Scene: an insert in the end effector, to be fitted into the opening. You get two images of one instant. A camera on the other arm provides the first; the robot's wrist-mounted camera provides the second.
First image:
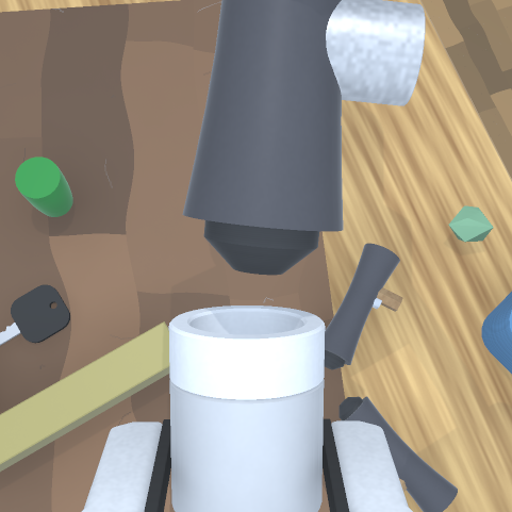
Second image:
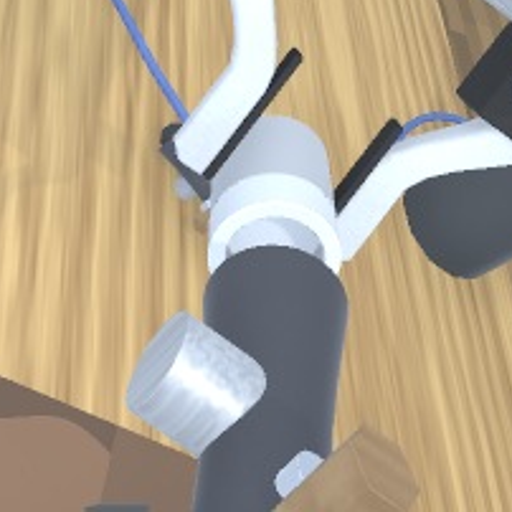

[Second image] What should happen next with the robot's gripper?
Tilt the insert's rear end 4° right and 3° away from the camera, pivoting on its leading end. Shift the insert 2.5 mm away from the camera. Then push it straight in.
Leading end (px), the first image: (258, 270)
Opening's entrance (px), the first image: (247, 320)
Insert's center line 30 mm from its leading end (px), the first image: (281, 33)
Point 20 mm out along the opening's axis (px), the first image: (247, 171)
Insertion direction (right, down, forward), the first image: [0.00, 0.99, 0.14]
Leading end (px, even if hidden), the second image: (277, 278)
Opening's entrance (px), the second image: (274, 260)
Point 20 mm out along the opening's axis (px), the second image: (279, 359)
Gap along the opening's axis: 7.1 mm
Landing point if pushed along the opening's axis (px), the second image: (275, 246)
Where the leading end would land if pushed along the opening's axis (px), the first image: (257, 323)
